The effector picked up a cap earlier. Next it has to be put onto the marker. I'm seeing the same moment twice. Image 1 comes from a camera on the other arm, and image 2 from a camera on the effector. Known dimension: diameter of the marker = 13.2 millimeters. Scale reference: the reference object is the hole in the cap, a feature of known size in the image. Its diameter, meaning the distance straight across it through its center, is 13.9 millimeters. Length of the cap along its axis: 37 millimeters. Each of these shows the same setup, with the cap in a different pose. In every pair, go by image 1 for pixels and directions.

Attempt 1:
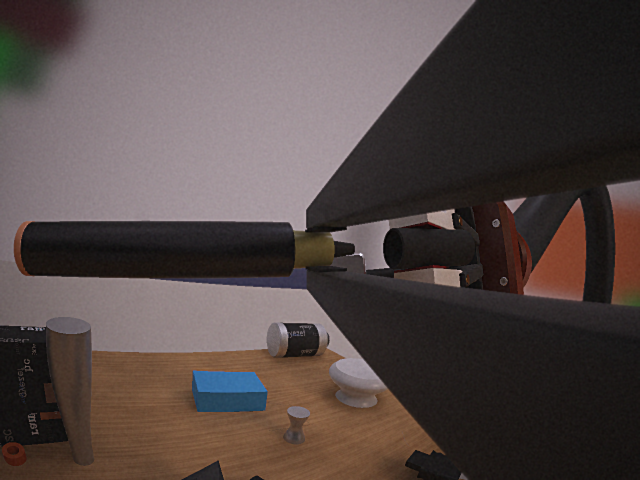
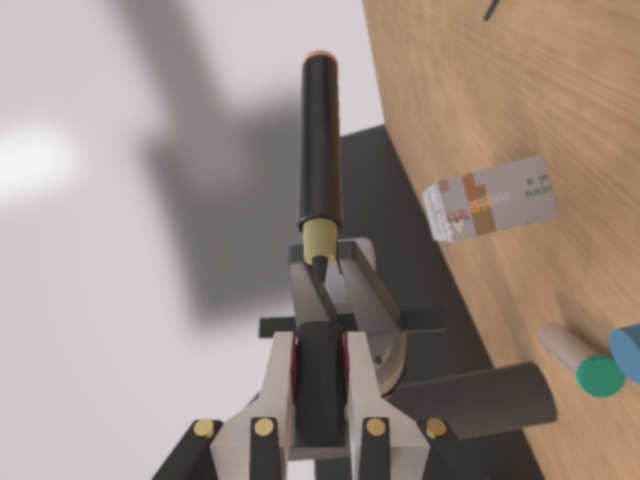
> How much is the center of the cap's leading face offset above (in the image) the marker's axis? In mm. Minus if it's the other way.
0.0
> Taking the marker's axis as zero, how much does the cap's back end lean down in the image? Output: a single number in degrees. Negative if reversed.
0
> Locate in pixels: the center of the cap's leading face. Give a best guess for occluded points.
(392, 248)
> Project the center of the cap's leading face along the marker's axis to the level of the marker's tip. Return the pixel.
(352, 249)

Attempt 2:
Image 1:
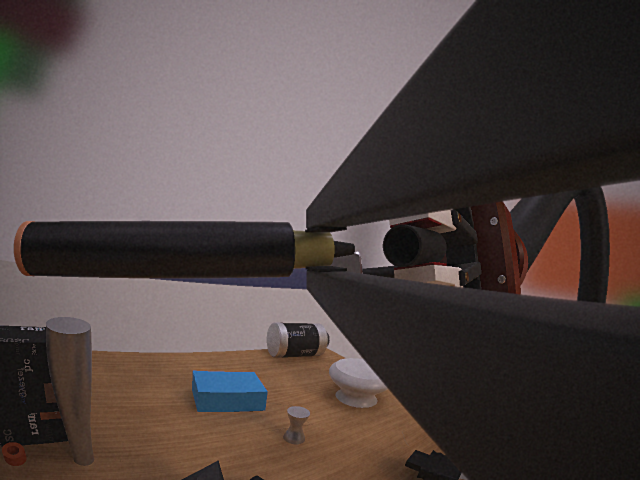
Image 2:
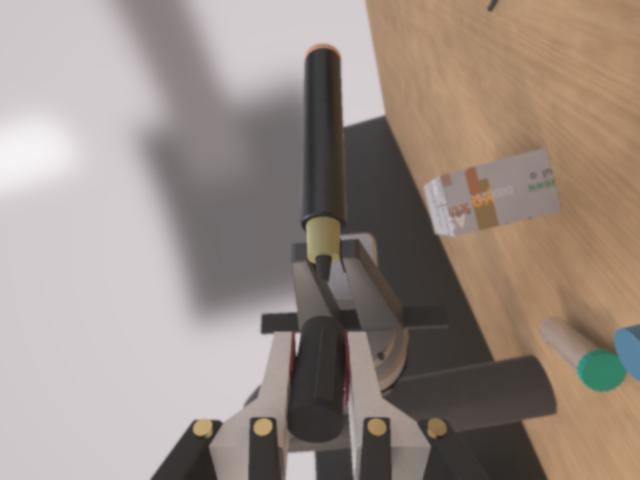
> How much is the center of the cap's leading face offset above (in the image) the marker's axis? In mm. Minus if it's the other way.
+1.1
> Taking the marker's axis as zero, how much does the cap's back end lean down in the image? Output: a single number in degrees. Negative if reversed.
+1
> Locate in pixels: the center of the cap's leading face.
(401, 245)
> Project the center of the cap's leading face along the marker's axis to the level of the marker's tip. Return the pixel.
(359, 245)

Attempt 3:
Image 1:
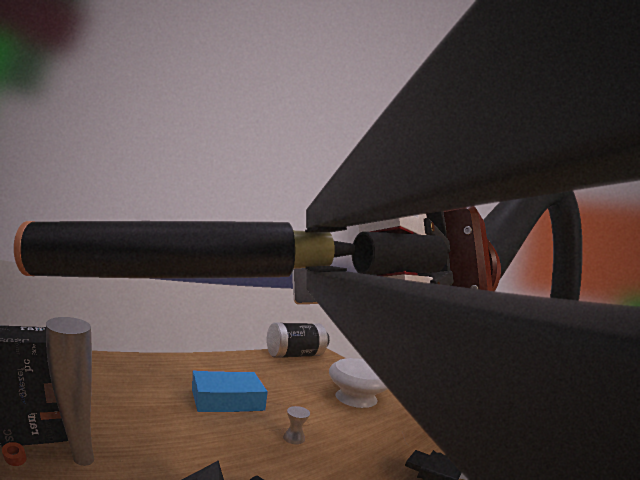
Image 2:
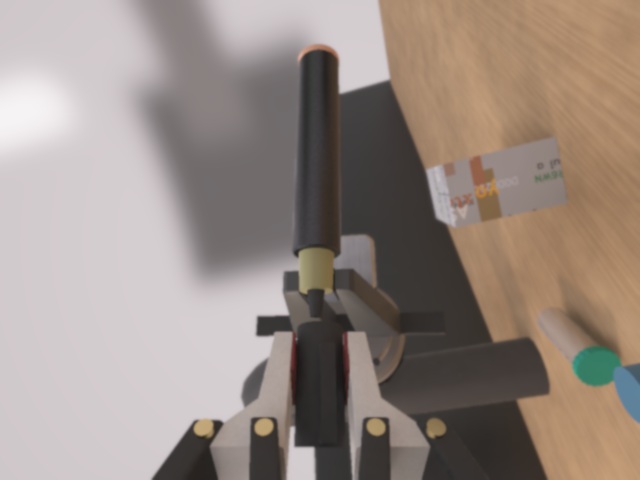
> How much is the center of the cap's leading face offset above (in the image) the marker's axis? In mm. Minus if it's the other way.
-1.5
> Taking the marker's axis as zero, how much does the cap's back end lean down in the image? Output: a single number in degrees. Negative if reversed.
+2
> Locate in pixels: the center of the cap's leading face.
(362, 253)
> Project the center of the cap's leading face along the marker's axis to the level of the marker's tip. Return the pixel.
(353, 253)
